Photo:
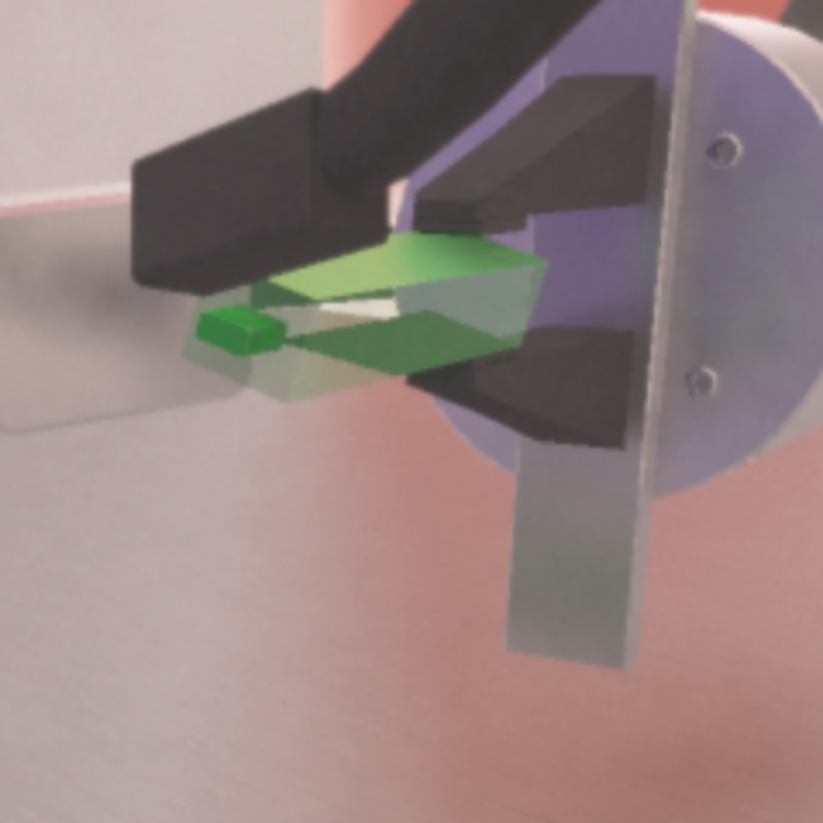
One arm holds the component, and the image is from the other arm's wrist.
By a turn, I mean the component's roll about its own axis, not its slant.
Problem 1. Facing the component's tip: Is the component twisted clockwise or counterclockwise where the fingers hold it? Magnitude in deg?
Clockwise, 16°
